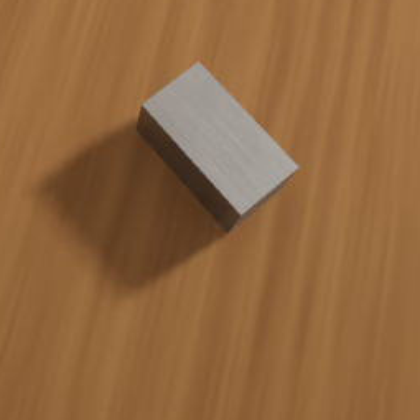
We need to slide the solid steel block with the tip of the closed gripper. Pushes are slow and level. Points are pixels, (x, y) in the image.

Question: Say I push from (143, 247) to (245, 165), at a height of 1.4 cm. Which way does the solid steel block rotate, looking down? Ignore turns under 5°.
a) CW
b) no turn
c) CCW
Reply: c
